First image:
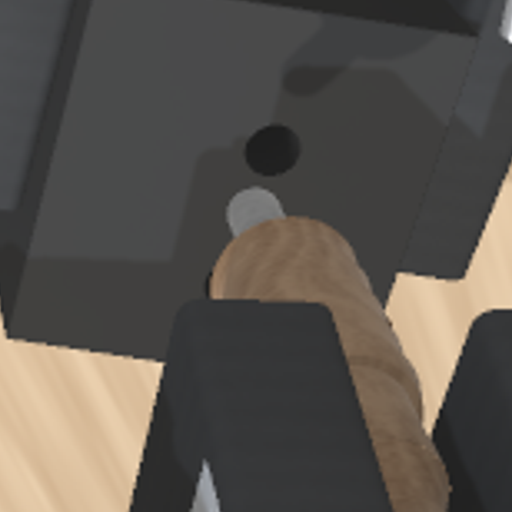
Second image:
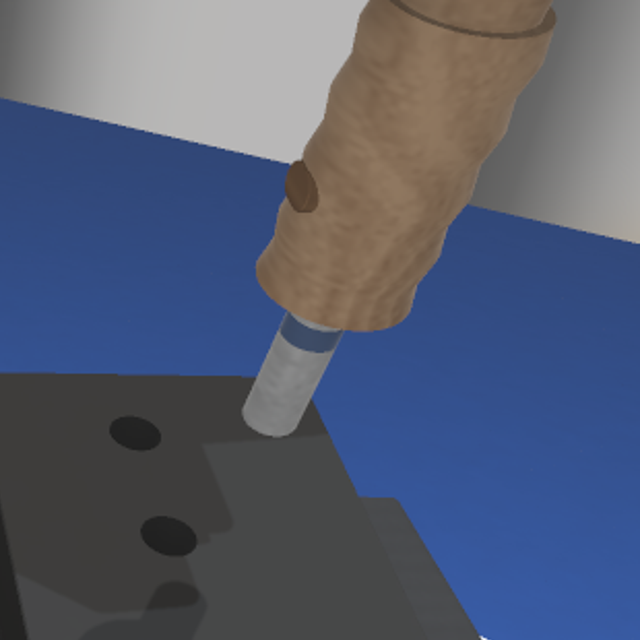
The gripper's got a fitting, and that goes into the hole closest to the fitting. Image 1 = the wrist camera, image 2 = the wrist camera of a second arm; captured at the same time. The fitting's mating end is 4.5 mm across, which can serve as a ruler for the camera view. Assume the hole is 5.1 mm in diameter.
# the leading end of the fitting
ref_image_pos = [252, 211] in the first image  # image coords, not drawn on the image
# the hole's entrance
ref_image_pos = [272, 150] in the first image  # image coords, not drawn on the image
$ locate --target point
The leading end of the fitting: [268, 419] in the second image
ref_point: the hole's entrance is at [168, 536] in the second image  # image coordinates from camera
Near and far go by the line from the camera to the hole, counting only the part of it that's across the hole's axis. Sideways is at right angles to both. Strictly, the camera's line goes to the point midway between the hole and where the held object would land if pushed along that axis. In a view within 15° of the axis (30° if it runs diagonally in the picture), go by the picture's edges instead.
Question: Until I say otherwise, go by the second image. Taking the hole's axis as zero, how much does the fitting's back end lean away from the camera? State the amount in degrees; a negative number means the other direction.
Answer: 1
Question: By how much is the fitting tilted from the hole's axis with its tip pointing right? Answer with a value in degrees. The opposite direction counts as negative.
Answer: -1
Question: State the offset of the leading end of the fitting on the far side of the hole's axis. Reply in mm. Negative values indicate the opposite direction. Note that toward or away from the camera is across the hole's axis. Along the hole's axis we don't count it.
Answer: 3
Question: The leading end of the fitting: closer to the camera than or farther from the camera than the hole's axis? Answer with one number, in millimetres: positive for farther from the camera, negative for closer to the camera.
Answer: 3
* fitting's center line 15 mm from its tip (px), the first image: [287, 288]
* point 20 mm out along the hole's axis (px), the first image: [323, 243]
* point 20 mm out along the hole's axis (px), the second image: [236, 369]
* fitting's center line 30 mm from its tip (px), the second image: [424, 91]
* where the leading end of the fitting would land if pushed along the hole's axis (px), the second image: [218, 533]
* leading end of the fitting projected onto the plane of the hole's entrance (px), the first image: [221, 147]
